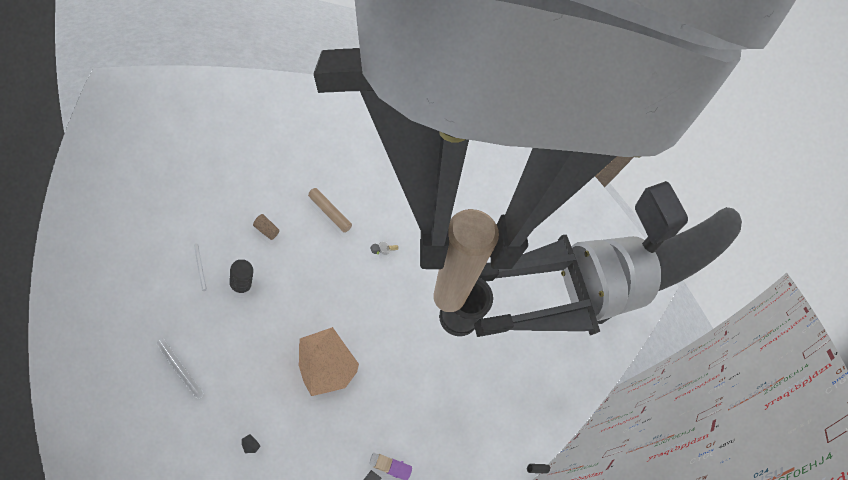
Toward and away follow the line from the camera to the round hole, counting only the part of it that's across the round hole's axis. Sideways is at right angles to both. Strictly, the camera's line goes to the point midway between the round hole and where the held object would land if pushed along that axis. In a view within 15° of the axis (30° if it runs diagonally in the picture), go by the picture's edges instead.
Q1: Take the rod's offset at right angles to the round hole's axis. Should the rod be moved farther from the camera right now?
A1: Yes
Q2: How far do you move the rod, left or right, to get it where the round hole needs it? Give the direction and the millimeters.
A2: 12.7 mm right
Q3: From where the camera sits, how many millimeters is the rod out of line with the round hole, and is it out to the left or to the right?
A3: 12.7 mm, to the left
